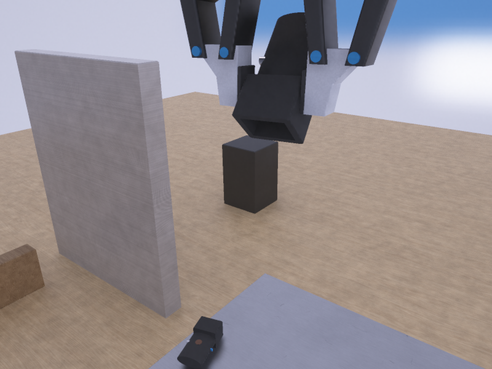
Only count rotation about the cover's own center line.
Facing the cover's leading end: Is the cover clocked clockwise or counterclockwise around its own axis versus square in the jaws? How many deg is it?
2 deg counterclockwise
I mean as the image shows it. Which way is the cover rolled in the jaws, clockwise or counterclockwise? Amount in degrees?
2 deg counterclockwise
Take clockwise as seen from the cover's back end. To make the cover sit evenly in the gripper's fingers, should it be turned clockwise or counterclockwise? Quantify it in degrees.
2 deg counterclockwise
